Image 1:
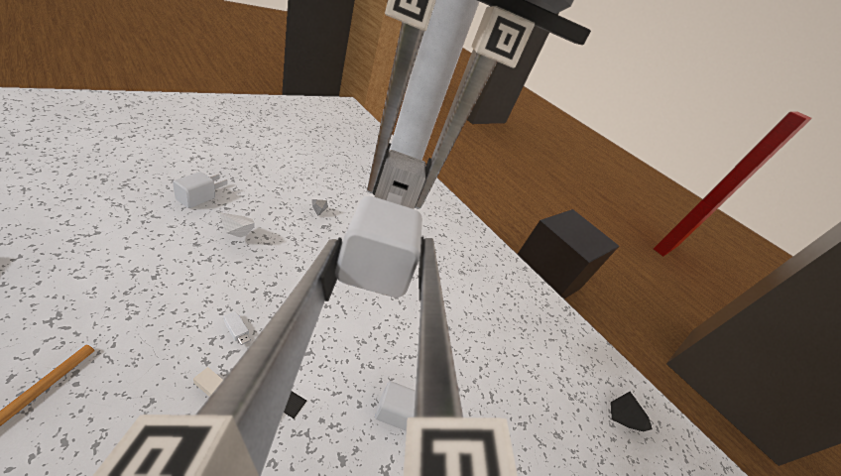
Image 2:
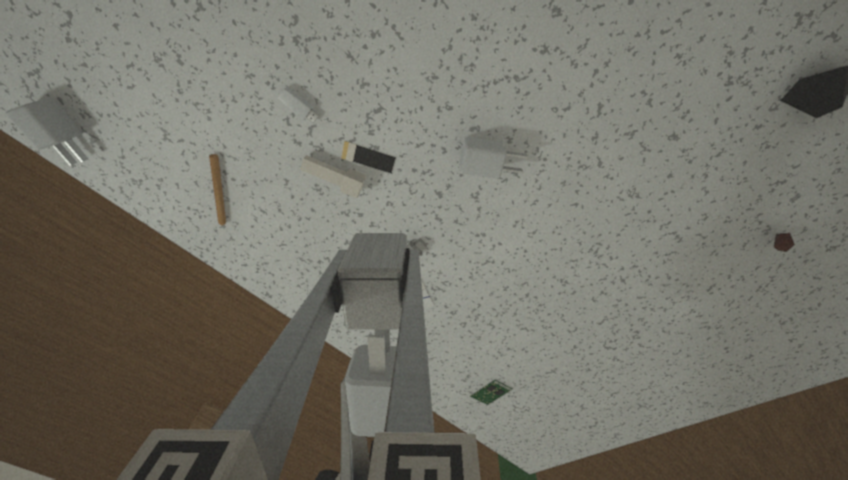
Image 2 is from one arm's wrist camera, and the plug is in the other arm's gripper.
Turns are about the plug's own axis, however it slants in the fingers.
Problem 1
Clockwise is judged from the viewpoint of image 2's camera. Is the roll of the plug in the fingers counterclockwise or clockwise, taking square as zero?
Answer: counterclockwise
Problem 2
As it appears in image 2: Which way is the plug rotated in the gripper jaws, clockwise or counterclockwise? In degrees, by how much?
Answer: counterclockwise, 19.8°
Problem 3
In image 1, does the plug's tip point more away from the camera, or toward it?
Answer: away
